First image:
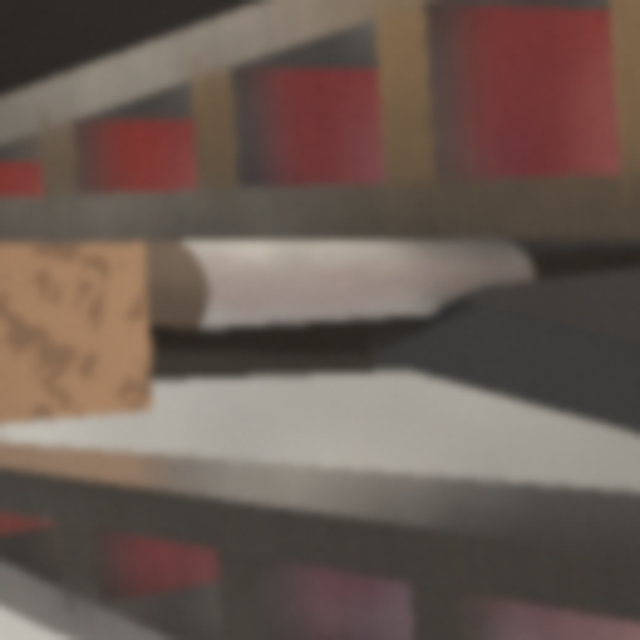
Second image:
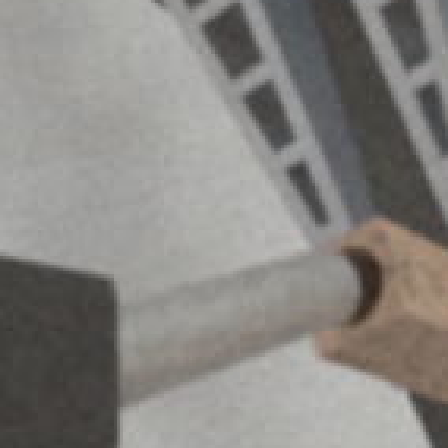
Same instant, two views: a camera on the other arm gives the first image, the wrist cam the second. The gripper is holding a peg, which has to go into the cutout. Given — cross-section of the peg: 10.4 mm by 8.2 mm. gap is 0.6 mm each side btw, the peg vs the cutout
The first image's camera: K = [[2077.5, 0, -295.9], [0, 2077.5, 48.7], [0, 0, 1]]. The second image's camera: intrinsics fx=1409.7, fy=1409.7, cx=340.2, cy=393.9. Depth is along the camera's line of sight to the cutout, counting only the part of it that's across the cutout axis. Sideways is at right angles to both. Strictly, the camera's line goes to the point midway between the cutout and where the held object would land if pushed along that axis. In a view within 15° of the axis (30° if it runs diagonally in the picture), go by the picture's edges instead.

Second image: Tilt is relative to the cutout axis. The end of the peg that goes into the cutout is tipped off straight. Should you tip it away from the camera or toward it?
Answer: toward
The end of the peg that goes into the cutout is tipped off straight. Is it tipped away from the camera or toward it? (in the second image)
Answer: away
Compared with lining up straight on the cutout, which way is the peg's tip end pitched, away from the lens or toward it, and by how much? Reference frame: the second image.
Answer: Away from the lens, 16°
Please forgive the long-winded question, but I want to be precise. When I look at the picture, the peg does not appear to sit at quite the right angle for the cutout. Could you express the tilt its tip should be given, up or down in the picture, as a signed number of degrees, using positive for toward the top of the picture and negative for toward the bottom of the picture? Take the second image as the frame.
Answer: -18°
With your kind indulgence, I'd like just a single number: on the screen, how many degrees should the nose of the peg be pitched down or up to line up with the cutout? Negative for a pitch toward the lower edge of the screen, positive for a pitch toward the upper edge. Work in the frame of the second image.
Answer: -18°
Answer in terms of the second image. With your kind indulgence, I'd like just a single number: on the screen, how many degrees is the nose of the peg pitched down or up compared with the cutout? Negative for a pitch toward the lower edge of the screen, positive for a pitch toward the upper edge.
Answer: +18°
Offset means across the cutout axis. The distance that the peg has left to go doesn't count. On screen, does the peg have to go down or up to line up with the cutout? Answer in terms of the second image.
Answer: Up
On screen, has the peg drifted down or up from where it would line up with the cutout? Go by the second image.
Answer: Down
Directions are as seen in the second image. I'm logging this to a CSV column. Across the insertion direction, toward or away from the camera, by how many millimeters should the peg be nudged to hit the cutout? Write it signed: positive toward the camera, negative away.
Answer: -4
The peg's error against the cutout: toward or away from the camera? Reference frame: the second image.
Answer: Toward
